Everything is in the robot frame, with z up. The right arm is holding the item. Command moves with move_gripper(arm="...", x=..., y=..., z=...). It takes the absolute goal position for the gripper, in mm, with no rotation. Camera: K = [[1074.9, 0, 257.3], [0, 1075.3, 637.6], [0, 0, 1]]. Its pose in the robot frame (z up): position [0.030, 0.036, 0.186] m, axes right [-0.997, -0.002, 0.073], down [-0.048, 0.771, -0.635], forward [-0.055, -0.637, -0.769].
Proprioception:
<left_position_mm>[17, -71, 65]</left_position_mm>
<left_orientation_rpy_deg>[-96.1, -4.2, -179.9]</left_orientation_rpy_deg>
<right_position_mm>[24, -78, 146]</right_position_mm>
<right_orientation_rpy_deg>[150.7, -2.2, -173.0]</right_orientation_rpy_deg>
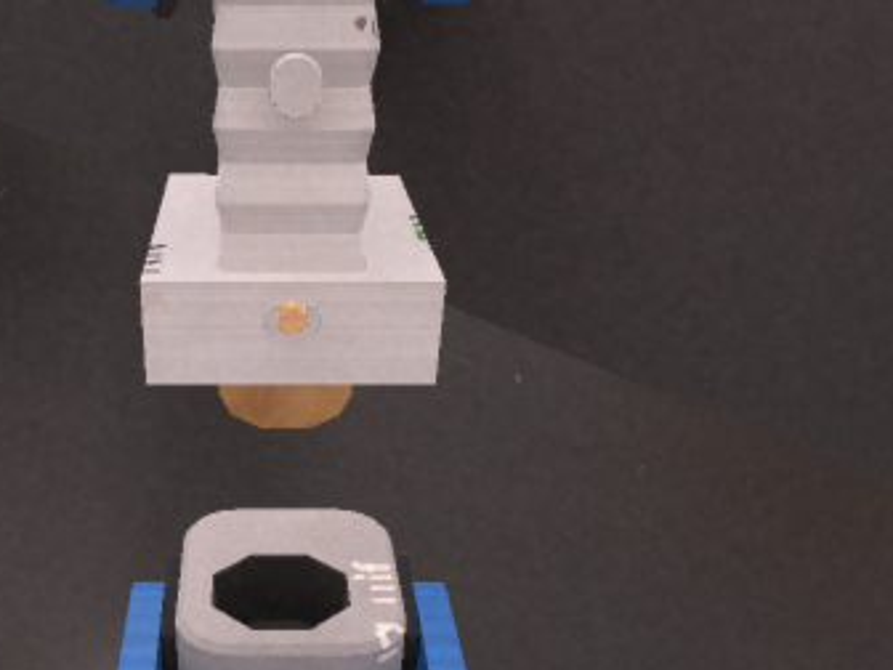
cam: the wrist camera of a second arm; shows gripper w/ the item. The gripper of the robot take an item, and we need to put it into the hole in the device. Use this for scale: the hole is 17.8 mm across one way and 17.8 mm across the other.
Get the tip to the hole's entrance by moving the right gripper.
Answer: move_gripper(arm="right", x=22, y=-72, z=120)
